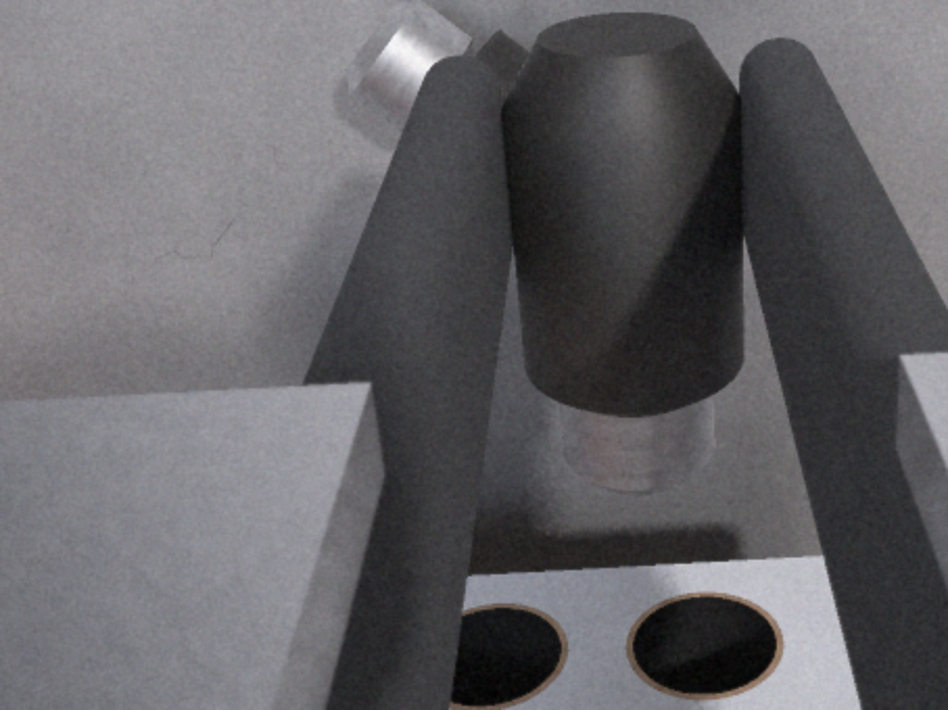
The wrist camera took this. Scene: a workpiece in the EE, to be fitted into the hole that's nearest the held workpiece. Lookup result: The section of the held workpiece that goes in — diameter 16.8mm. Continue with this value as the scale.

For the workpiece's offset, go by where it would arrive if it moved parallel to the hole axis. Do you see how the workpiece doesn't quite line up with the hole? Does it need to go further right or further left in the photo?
It needs to go further right.
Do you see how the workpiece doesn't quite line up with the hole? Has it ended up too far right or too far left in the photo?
It's ended up too far left.
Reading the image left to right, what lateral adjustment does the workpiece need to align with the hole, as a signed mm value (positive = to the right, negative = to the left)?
+5.9 mm
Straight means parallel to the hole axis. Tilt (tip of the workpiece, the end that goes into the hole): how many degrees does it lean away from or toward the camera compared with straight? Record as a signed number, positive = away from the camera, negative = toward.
2°
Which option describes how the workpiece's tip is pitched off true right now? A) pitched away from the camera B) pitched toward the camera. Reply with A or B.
A
